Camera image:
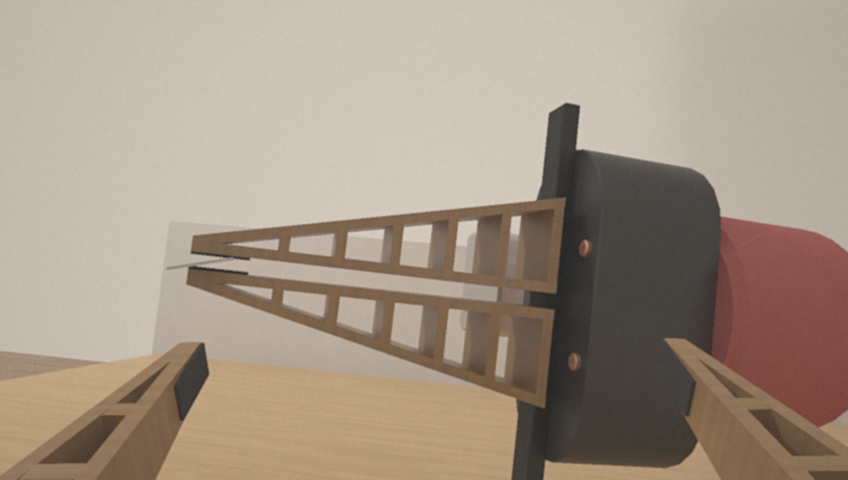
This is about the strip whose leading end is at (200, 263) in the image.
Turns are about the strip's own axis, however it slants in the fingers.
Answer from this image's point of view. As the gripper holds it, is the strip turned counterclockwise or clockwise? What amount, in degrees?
16° counterclockwise
